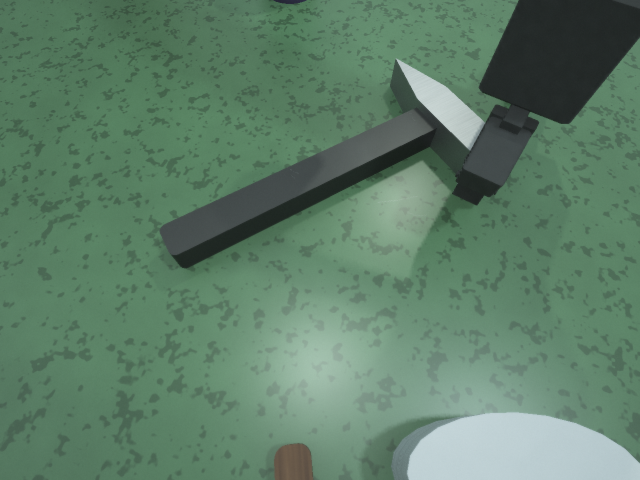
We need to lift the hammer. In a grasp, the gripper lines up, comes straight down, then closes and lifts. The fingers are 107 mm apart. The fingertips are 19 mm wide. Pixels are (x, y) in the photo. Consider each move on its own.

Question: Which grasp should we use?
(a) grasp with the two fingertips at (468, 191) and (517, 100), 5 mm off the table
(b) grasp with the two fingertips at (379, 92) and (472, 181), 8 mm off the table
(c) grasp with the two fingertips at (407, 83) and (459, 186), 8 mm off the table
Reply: (b)

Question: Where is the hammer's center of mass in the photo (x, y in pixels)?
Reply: (427, 127)
